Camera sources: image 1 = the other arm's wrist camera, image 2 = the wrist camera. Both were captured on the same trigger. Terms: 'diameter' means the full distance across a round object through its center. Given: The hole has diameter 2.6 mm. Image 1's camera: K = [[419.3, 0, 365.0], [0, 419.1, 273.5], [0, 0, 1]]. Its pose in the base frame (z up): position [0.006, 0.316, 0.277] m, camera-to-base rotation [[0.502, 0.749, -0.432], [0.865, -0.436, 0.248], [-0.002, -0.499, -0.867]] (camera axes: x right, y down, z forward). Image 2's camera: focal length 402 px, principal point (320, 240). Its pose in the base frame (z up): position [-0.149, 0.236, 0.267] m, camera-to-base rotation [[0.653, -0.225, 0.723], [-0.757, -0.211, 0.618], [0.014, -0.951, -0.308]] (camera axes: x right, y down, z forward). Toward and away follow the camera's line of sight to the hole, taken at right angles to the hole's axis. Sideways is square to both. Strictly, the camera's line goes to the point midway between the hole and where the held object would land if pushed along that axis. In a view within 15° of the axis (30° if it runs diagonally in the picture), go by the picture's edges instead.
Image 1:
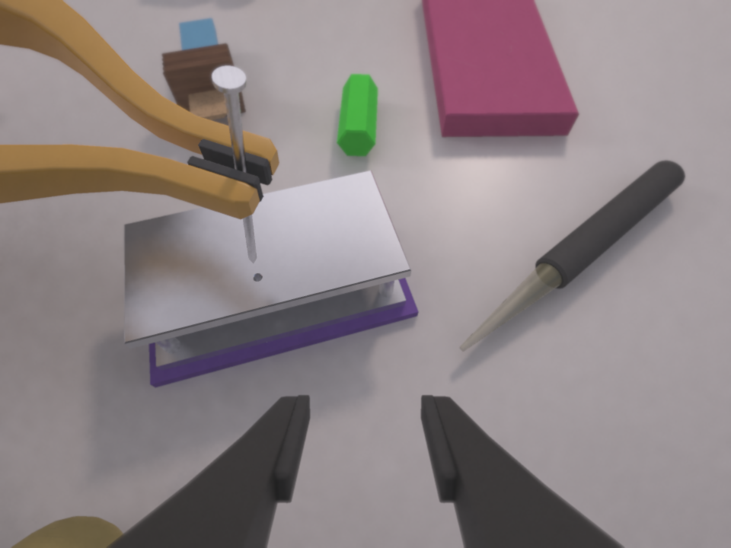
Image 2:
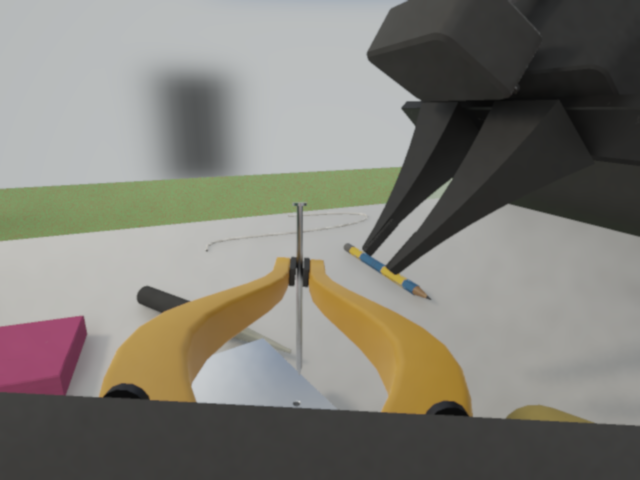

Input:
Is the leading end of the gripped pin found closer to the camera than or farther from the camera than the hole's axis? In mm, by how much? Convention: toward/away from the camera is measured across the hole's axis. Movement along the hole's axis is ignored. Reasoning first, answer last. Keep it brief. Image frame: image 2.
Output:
Image 2: lower end at (299, 375), hole at (296, 403)
Image 1: lower end at (253, 263), hole at (257, 277)
Let g be the gap along the axis, d the offset away from image 2's camera, and s the offset to the right in image 2
s ≈ 0.9 mm
In image 2 it looks 9.2 mm out along the axis: 0.77 g + 0.64 d = 9.2
In image 1 it looks 4.1 mm out along the axis: 0.54 g - 0.58 d - 0.61 s = 4.1
Solving: g = 10.5 mm, d = 1.8 mm
=> Farther, 1.8 mm

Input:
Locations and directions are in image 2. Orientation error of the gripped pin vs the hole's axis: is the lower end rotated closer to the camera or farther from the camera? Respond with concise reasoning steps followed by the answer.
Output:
If it were straight, the gripped pin would be seen about 53° from end-on
It's seen about 64° from end-on
Its top leans 64 - 53 = 11° farther from the camera, so its lower end points closer to the camera
=> Closer

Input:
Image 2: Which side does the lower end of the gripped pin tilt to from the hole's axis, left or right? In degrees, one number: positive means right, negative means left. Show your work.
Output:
Lower end at (299, 375)
50 mm back along its center line: (299, 234)
If it were straight, that would be at (298, 240)
The difference has a component of 0.8 px right
At about 3.08 px/mm, that's 0.8 / 3.08 = 0.3 mm
Its top leans asin(0.3 / 50) = 0° that way
=> 0
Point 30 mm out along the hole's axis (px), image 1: (229, 215)
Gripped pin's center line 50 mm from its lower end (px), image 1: (235, 129)
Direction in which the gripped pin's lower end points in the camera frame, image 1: [-0.17, 0.44, 0.88]
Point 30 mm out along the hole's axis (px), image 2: (296, 329)
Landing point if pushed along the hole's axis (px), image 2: (299, 400)
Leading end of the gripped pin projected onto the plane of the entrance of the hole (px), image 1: (261, 281)

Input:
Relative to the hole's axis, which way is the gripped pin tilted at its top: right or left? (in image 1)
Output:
Right

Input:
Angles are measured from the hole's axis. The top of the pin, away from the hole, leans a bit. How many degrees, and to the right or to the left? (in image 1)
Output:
8° to the right
